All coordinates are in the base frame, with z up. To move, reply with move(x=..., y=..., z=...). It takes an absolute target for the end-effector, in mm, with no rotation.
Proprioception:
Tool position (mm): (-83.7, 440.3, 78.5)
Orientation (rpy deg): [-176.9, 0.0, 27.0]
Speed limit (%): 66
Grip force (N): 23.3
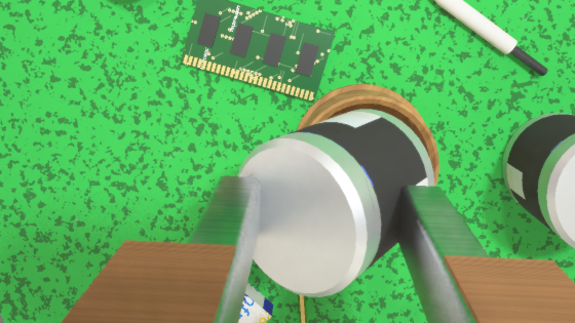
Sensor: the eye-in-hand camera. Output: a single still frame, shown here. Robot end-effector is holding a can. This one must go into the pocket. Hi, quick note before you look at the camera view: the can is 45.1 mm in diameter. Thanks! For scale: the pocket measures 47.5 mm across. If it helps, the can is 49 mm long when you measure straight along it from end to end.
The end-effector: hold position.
move(x=-83.7, y=440.3, z=78.5)
